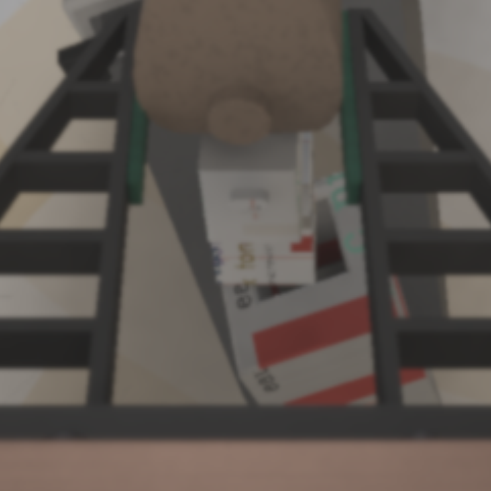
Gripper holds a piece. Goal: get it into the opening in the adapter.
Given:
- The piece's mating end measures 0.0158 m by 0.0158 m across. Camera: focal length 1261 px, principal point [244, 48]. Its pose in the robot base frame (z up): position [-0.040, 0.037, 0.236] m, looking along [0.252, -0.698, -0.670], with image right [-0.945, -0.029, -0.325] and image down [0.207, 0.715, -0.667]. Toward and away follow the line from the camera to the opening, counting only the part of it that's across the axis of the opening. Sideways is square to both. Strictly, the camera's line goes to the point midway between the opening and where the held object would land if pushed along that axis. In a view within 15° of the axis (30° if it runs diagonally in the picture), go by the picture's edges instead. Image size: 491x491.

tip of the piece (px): [267, 247]
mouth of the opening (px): [293, 246]
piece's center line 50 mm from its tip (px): [247, 20]
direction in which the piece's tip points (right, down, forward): [0.07, 0.74, 0.67]
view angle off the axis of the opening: 35.0 degrees
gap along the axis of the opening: 10.2 mm
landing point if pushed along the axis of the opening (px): [285, 277]

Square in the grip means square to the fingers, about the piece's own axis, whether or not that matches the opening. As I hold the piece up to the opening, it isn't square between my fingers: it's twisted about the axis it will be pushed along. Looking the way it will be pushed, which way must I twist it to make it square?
Counterclockwise

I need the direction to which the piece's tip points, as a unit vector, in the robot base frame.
[0.26, 0.06, -0.97]

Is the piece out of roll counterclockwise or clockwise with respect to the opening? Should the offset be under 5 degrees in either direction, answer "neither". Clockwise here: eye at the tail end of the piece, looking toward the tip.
clockwise

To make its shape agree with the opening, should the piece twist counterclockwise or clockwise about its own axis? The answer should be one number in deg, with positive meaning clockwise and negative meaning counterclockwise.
-12.2

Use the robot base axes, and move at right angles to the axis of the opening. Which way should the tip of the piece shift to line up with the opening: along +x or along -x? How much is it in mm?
-x, 1.5 mm

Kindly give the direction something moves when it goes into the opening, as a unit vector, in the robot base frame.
[0.01, -0.07, -1.00]

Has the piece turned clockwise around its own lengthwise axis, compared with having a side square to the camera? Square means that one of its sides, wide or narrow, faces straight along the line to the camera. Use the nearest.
yes

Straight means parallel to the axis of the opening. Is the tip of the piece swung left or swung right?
It's swung left.

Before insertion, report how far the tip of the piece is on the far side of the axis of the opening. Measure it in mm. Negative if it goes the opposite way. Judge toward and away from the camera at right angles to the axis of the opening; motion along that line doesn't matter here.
-4.6

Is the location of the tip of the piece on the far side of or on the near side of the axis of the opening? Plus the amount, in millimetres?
near side, 4.6 mm

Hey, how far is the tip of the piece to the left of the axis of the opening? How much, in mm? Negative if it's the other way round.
3.8

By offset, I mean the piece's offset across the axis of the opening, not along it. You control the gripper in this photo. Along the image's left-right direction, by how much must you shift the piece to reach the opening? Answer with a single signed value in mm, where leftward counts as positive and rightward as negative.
-3.8 mm
